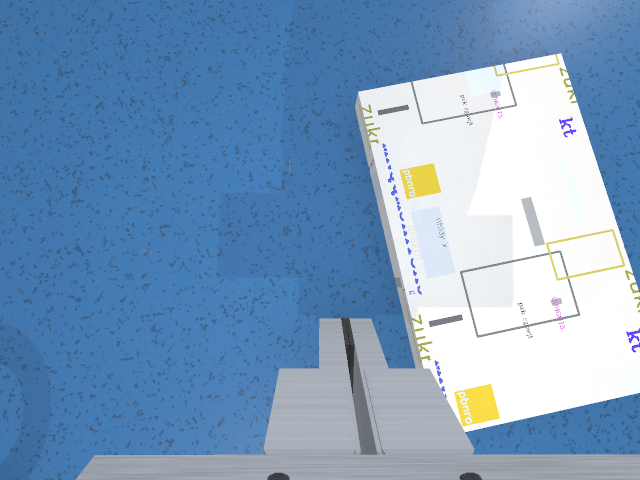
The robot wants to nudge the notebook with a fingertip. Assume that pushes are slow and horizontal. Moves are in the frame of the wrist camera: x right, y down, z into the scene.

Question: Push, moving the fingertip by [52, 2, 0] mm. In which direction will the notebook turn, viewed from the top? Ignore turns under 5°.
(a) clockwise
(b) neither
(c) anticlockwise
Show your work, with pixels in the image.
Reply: The push goes from [344, 341] to [478, 347].
In the image, it goes mostly right.
The center of mass is at [496, 232].
The push's line passes below the center of mass.
Pushing right, below the center of mass, turns it counterclockwise.
Answer: c

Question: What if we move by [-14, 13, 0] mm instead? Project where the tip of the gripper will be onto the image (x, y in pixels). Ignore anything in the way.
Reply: [308, 374]
